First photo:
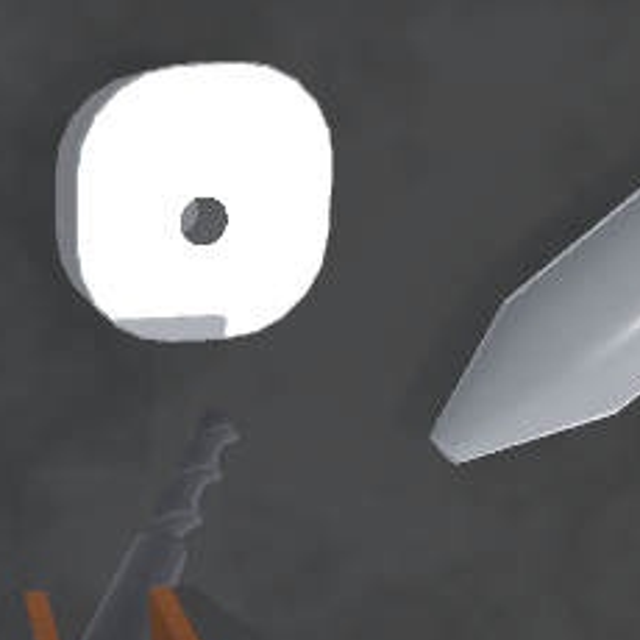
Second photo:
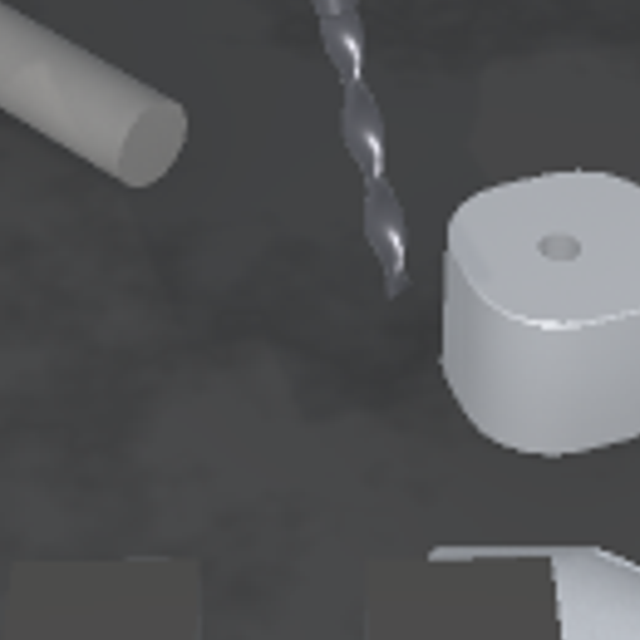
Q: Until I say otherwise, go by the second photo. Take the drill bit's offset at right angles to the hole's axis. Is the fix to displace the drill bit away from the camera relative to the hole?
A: Yes
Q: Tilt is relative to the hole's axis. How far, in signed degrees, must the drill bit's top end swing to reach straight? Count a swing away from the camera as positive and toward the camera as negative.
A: -17°
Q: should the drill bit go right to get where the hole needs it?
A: yes
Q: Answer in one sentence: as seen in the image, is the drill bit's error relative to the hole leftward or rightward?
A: Its error is leftward.
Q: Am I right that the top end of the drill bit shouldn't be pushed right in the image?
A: No
